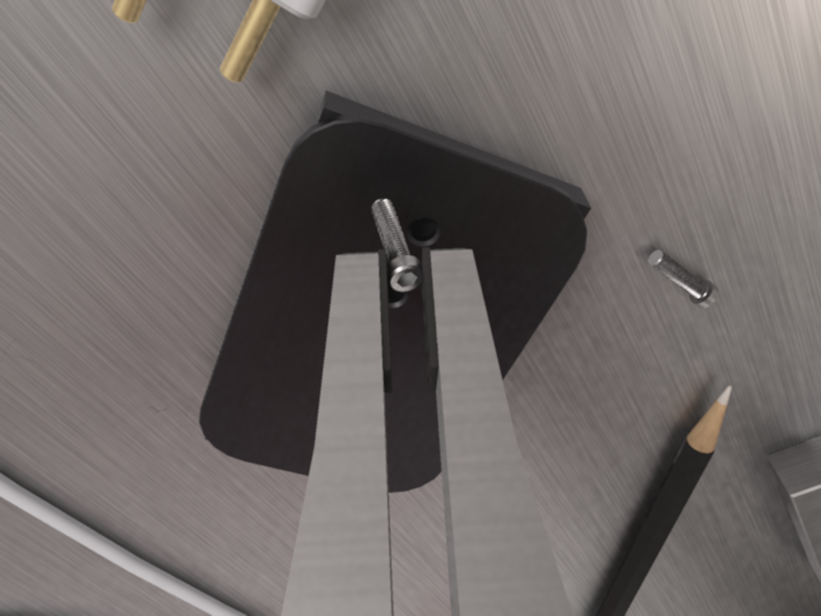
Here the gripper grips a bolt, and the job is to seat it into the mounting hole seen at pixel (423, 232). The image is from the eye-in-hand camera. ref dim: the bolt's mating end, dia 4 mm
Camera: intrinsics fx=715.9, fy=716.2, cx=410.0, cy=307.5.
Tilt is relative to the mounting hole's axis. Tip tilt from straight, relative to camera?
13° toward the camera.
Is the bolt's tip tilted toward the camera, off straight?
Yes.
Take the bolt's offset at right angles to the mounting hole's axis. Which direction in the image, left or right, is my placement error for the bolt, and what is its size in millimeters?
Left, 7 mm
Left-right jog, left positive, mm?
-7 mm
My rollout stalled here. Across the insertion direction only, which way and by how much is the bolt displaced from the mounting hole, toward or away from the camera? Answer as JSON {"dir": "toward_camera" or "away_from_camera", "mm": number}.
{"dir": "toward_camera", "mm": 10}
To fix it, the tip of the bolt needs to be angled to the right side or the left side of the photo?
It needs to be angled to the right side.
